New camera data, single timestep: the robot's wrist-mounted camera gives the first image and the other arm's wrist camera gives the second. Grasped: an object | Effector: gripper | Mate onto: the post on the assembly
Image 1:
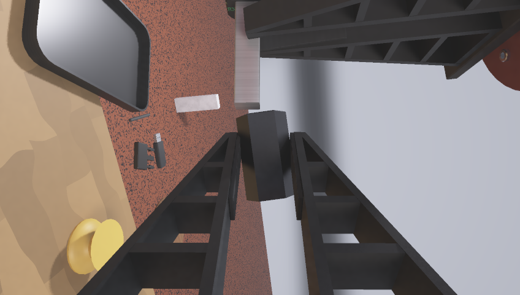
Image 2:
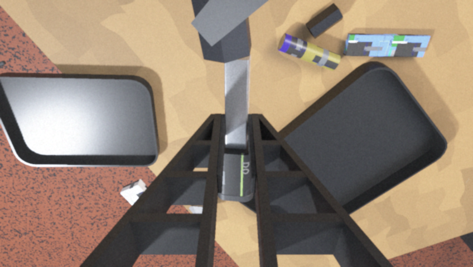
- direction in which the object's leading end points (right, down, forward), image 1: [-0.13, -0.99, 0.03]
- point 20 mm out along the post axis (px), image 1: (247, 158)
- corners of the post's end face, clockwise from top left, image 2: (227, 52), (250, 53), (248, 60), (223, 59)

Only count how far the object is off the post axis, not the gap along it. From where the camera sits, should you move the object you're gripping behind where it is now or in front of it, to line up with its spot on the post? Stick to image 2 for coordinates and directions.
Behind

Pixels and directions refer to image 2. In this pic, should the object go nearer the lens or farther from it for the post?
Farther
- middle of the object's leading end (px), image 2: (228, 52)
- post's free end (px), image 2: (237, 56)
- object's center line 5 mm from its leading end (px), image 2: (226, 39)

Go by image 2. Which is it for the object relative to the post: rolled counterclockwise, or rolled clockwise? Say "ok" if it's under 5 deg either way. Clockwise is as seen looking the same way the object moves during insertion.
ok

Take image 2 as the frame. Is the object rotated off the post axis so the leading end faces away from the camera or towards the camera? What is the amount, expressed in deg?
away, 7 deg

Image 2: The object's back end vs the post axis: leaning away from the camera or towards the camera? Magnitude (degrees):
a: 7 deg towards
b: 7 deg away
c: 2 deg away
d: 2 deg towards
a
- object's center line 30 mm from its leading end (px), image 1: (271, 191)

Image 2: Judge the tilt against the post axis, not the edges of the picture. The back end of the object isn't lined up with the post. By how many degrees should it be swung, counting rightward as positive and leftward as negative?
+8°

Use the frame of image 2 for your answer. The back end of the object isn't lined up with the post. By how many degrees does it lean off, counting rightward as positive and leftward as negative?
-8°
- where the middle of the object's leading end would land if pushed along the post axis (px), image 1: (260, 108)
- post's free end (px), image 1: (247, 106)
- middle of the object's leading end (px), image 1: (260, 114)
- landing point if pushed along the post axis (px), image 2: (228, 59)
